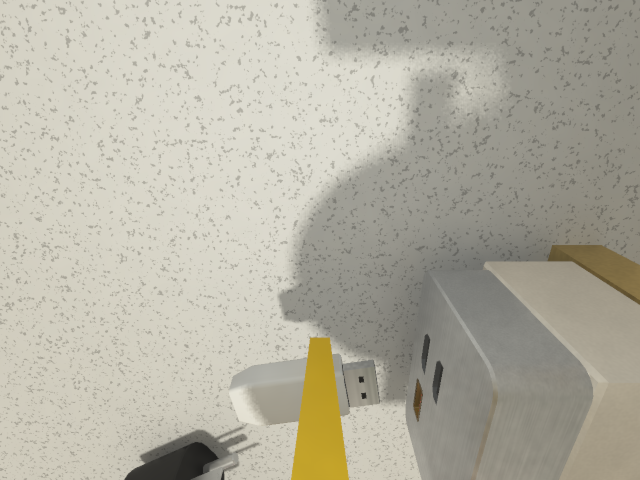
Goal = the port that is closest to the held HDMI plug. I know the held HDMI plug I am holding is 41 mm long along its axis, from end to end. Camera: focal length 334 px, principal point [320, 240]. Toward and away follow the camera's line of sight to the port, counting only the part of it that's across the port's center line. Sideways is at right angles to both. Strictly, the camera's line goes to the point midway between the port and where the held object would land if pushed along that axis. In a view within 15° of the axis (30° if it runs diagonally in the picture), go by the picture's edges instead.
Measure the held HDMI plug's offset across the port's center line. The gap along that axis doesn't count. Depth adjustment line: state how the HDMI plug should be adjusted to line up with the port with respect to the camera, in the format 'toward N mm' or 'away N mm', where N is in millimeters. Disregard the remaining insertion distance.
away 4 mm
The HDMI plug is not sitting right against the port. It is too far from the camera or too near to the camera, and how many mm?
Too near to the camera, by 4 mm.
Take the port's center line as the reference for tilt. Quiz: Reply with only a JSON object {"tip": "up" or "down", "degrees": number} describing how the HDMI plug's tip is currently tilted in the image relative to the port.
{"tip": "up", "degrees": 7}
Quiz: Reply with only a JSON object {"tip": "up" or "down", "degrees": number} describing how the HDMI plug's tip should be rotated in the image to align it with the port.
{"tip": "down", "degrees": 7}
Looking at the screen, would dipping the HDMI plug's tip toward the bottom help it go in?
Yes
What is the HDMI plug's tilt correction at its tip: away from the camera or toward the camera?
The tip needs 7° away from the camera.
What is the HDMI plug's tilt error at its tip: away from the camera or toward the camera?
The tip is off by 7° toward the camera.
